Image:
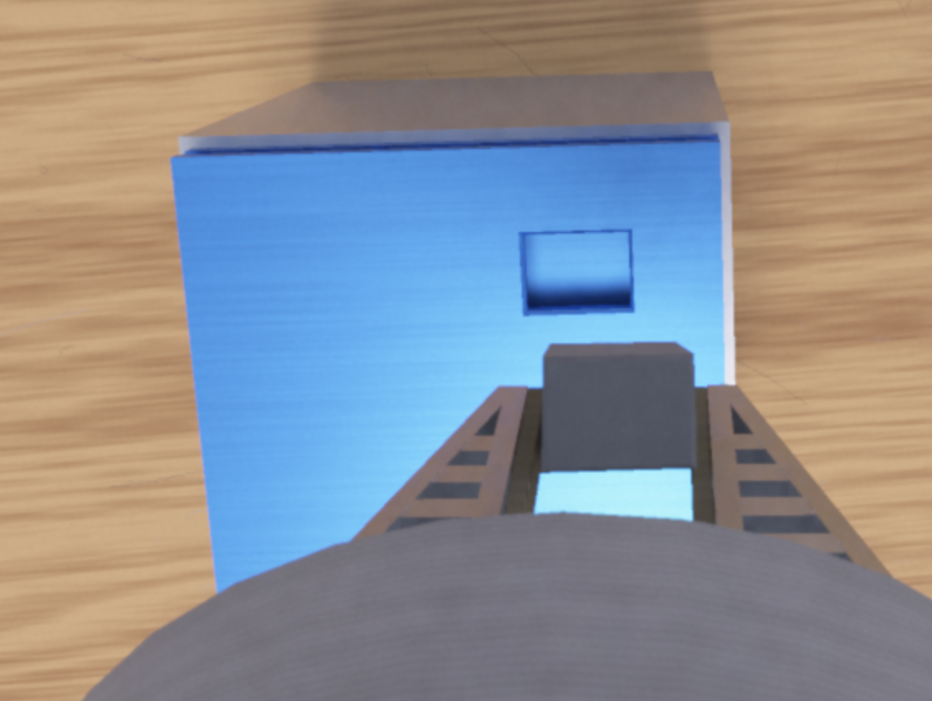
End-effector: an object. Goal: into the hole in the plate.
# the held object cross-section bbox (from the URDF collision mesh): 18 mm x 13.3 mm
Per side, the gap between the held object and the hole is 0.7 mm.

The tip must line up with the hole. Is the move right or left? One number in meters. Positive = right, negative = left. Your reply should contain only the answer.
-0.0092
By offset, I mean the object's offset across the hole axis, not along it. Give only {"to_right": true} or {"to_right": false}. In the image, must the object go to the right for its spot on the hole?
{"to_right": false}
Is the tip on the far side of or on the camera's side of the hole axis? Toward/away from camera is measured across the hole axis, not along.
Far side
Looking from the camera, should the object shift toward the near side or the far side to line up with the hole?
Near side
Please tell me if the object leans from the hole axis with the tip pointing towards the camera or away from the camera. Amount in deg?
Away, 18°
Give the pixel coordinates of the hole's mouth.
(577, 272)
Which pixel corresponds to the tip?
(612, 389)
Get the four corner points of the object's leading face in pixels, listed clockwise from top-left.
(554, 347), (670, 345), (671, 430), (554, 433)
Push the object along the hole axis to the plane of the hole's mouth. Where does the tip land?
(624, 285)
